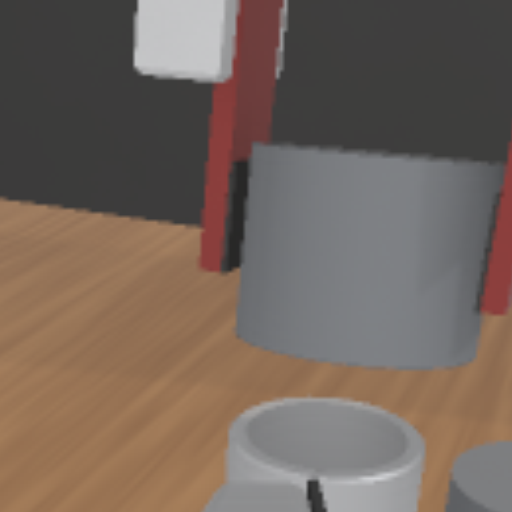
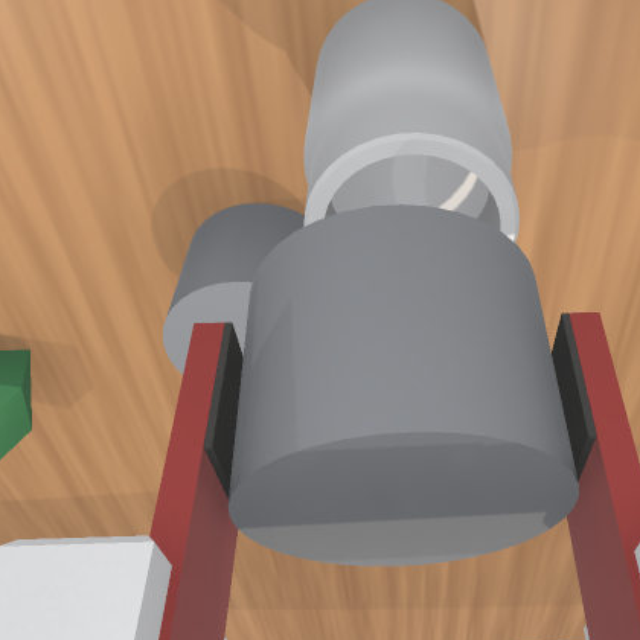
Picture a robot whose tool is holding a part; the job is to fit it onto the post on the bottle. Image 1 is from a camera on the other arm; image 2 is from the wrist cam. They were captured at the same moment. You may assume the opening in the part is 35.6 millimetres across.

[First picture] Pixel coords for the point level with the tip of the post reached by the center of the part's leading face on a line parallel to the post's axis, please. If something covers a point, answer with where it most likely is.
(343, 438)
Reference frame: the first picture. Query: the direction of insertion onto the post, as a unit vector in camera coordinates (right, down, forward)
[-0.04, 0.87, 0.50]
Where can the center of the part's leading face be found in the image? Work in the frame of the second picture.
(394, 306)
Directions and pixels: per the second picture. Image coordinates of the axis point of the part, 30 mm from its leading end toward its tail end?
(404, 509)
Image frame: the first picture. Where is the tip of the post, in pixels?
(326, 434)
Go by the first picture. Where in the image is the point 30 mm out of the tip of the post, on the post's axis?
(343, 267)
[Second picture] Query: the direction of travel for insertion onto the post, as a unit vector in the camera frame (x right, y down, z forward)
[-0.03, -0.69, 0.73]
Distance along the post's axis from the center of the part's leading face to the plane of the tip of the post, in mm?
18 mm
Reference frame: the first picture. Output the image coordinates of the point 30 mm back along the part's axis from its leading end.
(377, 156)
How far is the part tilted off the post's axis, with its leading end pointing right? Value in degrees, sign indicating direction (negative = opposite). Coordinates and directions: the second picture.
-1
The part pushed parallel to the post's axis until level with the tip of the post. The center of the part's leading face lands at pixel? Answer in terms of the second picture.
(392, 233)
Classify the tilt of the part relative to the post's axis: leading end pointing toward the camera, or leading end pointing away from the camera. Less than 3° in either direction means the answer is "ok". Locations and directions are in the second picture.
toward
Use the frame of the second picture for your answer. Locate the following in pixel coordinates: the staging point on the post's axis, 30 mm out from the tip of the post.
(420, 371)
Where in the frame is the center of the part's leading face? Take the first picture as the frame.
(354, 343)
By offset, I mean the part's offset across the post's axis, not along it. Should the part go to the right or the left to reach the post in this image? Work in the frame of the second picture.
The right
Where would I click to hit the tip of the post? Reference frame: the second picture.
(412, 233)
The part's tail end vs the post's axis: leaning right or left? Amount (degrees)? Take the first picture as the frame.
right, 1°
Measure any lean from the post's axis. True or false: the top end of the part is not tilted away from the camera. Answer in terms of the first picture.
False
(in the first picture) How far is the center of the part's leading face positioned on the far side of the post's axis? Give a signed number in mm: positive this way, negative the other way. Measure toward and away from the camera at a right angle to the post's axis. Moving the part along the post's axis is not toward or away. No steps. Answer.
-1
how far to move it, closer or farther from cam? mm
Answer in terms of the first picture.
farther, 1 mm
